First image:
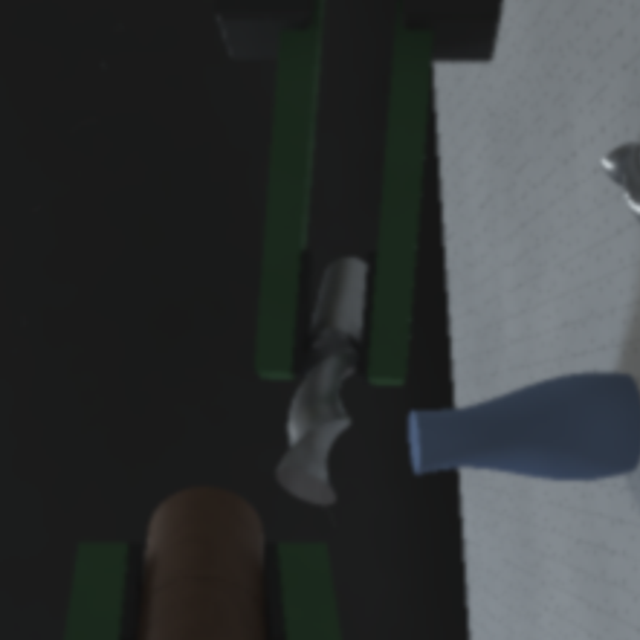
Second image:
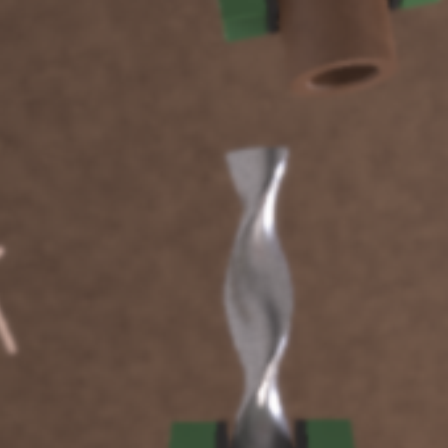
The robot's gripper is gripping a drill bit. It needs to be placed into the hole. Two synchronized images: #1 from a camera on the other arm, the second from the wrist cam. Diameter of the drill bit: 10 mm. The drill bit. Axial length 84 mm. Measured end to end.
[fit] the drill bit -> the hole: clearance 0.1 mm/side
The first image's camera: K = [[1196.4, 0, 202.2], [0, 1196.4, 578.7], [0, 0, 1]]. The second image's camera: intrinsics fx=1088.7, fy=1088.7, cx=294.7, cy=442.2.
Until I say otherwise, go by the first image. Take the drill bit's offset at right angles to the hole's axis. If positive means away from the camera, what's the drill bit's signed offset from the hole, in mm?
-2.2 mm

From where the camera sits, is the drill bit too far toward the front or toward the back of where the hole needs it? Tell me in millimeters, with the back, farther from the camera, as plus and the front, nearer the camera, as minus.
-2.2 mm

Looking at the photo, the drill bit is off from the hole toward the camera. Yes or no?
Yes

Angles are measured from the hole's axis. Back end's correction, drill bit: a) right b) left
b

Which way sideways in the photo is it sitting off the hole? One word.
right

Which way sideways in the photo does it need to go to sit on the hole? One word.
left

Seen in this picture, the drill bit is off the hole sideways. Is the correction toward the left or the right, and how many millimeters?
Toward the left, 14.9 mm
